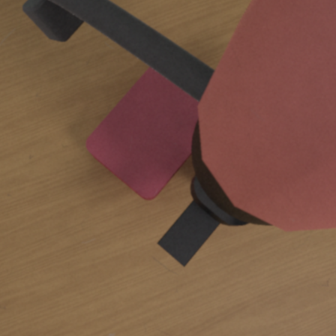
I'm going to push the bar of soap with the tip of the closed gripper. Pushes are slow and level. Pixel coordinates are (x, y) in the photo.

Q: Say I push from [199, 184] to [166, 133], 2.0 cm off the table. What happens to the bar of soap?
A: It slides along with almost no turn.
